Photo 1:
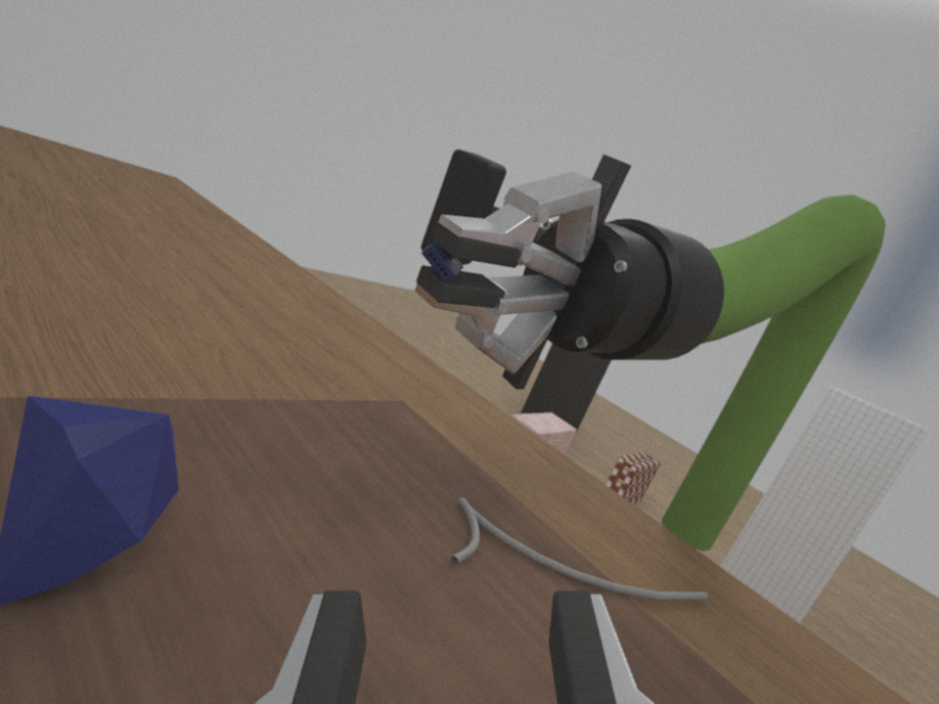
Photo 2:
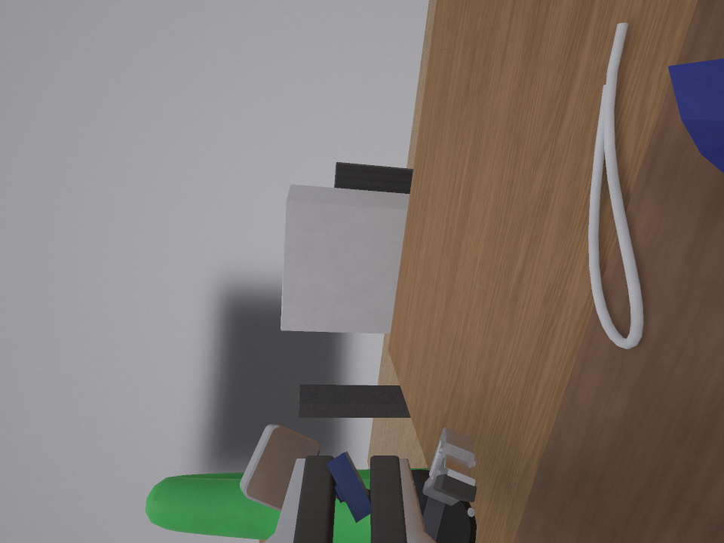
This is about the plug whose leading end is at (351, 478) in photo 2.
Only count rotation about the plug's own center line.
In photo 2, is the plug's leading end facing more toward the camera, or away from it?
Away
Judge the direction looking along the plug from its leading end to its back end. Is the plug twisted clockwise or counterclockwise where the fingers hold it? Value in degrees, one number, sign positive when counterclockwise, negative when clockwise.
-30
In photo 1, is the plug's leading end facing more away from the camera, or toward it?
Toward
